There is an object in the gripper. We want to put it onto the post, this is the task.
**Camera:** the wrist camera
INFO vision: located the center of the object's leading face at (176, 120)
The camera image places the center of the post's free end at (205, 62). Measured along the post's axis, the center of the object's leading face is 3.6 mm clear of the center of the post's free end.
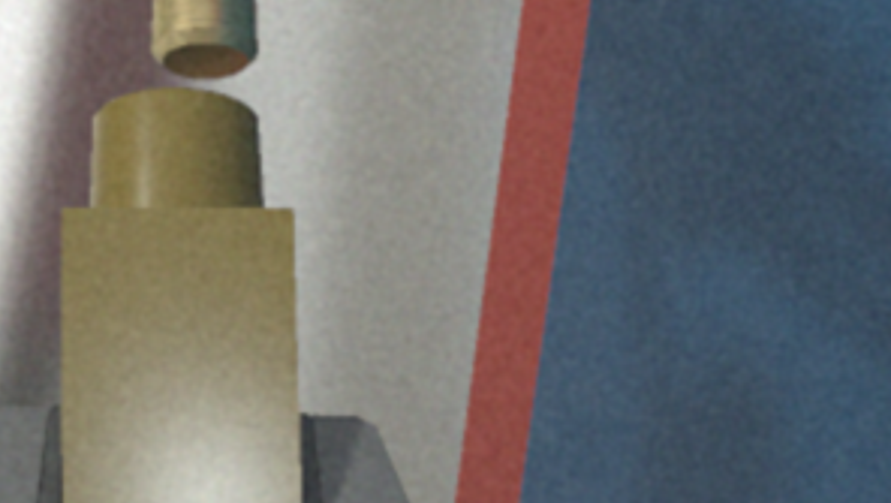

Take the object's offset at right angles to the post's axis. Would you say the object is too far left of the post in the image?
Yes
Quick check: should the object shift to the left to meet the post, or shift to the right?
It should shift to the right.
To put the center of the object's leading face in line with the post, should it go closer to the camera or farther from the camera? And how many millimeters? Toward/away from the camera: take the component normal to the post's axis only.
Closer, 5.2 mm
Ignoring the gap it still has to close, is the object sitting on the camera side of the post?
No
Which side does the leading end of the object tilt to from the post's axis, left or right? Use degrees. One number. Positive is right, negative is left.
-2
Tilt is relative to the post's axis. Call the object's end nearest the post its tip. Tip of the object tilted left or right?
Left
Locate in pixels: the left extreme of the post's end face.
(162, 61)
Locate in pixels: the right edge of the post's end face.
(247, 63)
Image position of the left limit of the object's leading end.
(94, 120)
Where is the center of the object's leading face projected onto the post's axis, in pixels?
(205, 99)
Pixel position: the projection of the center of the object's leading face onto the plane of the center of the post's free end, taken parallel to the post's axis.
(176, 84)
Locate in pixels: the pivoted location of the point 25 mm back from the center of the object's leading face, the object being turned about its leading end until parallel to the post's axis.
(170, 430)
